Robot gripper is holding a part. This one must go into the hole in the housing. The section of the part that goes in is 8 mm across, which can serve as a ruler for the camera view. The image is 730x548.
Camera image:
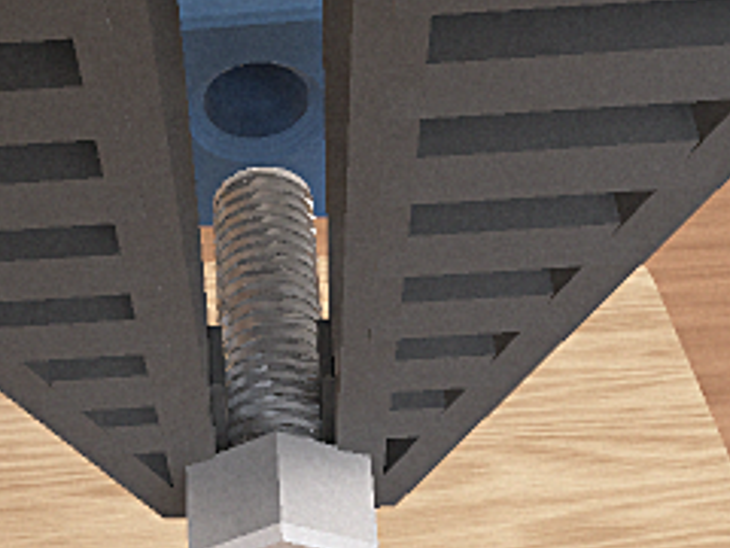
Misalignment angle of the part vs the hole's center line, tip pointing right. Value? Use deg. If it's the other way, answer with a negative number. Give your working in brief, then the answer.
Tip at (262, 199)
30 mm back along its center line: (281, 527)
If it were straight, that would be at (291, 535)
The difference has a component of 9.2 px left
At about 14.51 px/mm, that's 9.2 / 14.51 = 0.6 mm
Its tail end leans asin(0.6 / 30) = 1° that way, so its tip points right
So: +1
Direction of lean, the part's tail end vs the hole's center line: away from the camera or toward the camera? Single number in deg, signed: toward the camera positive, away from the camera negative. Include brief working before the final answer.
Tip at (262, 199)
30 mm back along its center line: (281, 527)
If it were straight, that would be at (291, 535)
The difference has a component of 7.6 px toward the camera
At about 6.9 px/mm, that's 7.6 / 6.9 = 1.1 mm
Its tail end leans asin(1.1 / 30) = 2° that way, so its tip points away from the camera
So: +2
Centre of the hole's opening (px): (257, 114)
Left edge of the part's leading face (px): (214, 203)
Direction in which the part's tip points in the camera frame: [-0.04, -0.85, 0.53]
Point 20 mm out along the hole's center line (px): (275, 313)
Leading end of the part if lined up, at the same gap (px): (264, 199)
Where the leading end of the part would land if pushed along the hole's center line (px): (255, 114)
